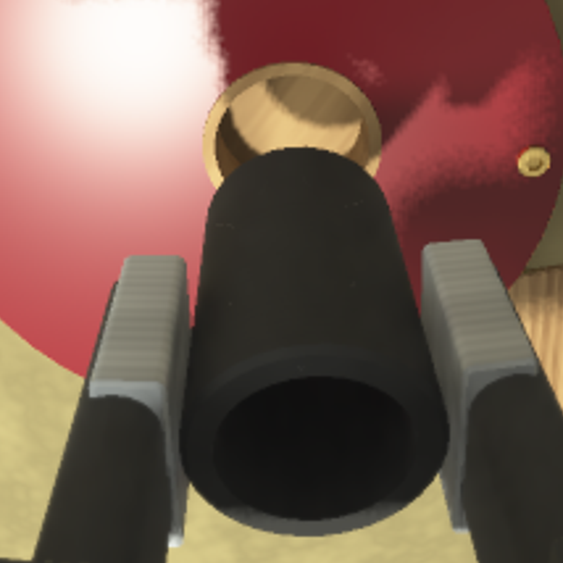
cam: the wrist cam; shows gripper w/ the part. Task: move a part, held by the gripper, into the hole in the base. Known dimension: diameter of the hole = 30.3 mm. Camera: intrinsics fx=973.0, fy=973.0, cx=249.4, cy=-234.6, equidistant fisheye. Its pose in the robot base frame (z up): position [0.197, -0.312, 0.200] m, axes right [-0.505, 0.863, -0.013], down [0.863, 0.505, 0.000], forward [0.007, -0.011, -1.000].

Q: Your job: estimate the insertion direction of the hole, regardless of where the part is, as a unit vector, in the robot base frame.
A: [0.00, 0.00, -1.00]
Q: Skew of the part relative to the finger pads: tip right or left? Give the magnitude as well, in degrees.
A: 0.0 degrees
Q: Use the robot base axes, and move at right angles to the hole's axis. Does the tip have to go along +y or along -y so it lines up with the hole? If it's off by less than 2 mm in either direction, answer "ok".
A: ok
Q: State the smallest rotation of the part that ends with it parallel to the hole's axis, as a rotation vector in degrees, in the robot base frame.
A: [0, 0, 0]
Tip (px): (298, 229)
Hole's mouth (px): (292, 147)
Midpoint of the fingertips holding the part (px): (306, 331)
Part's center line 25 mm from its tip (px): (304, 309)
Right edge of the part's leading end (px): (390, 220)
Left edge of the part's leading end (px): (206, 235)
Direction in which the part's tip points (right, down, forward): [0.01, 0.00, 1.00]
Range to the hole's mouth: 19.4 cm
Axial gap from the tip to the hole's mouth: 35.4 mm
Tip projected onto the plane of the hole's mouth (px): (292, 147)
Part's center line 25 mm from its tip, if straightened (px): (304, 309)
